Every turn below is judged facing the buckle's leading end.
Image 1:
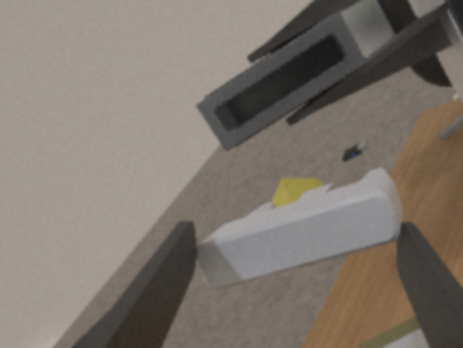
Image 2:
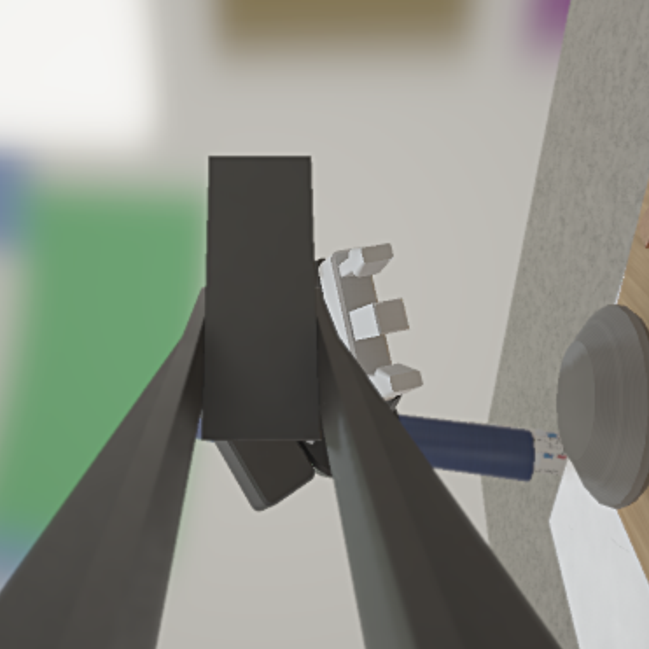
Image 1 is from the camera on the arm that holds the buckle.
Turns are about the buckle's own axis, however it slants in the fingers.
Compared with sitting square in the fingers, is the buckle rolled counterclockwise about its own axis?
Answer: no
